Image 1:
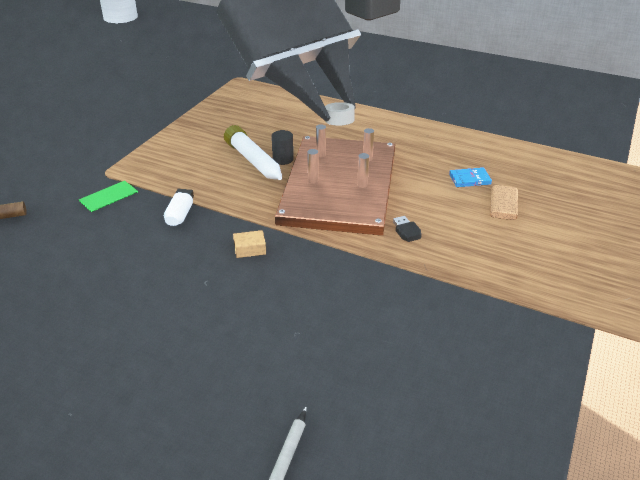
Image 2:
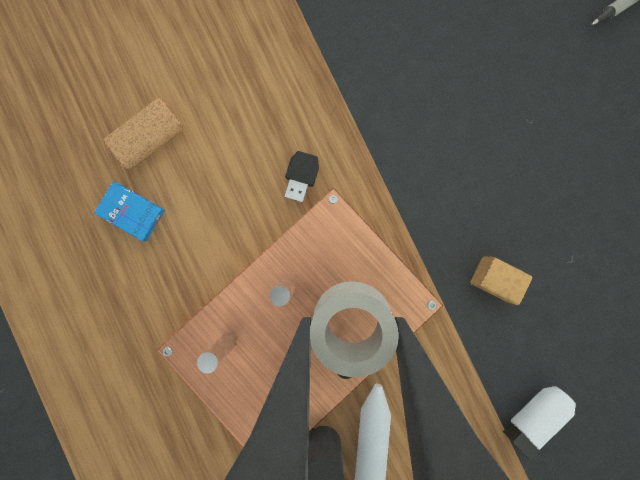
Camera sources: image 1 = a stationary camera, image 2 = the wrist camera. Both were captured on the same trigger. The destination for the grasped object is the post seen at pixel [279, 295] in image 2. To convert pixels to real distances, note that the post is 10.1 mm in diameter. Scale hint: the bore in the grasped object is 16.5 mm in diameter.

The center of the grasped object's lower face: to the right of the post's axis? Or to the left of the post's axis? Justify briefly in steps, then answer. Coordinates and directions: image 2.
Leading end at x=352, y=318, post at x=279, y=295
Gap along the axis ≈ 47.0 mm
Pushed straight on, it lands at x=342, y=294
Its miss has a component of 62.5 px to the right
Scale that way ≈ 2.03 px/mm
Offset = 62.5 / 2.03 = 30.8 mm
Answer: right

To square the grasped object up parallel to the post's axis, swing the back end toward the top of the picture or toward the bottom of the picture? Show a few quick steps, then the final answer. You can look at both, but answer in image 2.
Leading end at x=352, y=318
10 mm back along its center line: x=353, y=332
If it were straight, that would be at x=355, y=327
The difference has a component of 4.9 px toward the bottom of the picture
At about 3.44 px/mm, that's 4.9 / 3.44 = 1.4 mm
Its back end leans asin(1.4 / 10) = 8° that way, so its leading end points toward the top of the picture
Answer: up
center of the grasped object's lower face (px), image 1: x=339, y=120
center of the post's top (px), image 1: x=363, y=155
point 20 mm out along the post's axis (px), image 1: x=364, y=136
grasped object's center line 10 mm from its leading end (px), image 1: x=339, y=109
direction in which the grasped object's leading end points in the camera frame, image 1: [0.03, 0.87, 0.49]
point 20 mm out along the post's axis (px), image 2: x=272, y=304
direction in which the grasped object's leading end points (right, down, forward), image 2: [0.07, -0.11, 0.99]
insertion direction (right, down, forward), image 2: [0.00, 0.03, 1.00]
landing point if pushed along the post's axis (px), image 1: x=338, y=167

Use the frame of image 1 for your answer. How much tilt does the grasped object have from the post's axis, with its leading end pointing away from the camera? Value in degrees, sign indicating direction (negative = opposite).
-9

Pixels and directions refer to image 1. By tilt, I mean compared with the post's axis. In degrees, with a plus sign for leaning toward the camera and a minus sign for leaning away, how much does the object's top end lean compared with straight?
-9°

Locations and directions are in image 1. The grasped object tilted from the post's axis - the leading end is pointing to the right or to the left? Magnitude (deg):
right, 2°
